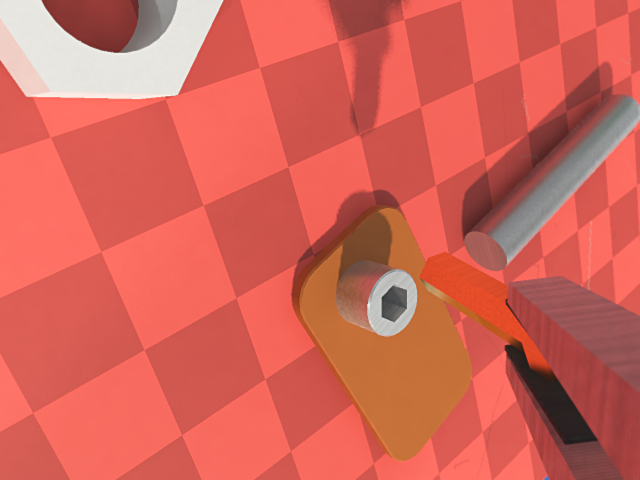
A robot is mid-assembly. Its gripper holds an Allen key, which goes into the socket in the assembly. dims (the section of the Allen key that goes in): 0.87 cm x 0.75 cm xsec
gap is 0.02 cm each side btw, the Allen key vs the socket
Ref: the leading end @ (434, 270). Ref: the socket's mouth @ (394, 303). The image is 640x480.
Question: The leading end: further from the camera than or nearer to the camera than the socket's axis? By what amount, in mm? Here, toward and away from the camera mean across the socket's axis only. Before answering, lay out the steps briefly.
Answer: Leading end at (434, 270), socket at (394, 303)
Gap along the axis ≈ 12.9 mm
Pushed straight in, it lands at (390, 258)
Its miss has a component of 16.4 px nearer to the camera
Scale that way ≈ 3.12 px/mm
Offset = 16.4 / 3.12 = 5.3 mm
Answer: nearer, 5.3 mm
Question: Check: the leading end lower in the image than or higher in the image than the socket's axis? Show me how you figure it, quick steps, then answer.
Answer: Leading end at (434, 270), socket at (394, 303)
Gap along the axis ≈ 12.9 mm
Pushed straight in, it lands at (390, 258)
Its miss has a component of 41.7 px toward the top of the picture
Scale that way ≈ 4.49 px/mm
Offset = 41.7 / 4.49 = 9.3 mm
Answer: higher
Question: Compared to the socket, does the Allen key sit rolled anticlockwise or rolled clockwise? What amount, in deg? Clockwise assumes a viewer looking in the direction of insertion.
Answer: clockwise, 21°
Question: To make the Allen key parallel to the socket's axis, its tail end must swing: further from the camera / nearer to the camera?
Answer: further
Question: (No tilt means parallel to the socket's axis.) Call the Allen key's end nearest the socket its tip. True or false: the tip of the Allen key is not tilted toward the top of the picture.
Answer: False
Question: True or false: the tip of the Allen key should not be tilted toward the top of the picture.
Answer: True
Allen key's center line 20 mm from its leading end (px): (508, 314)
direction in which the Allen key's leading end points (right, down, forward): [-0.49, -0.34, 0.80]
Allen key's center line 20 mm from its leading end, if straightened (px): (521, 292)
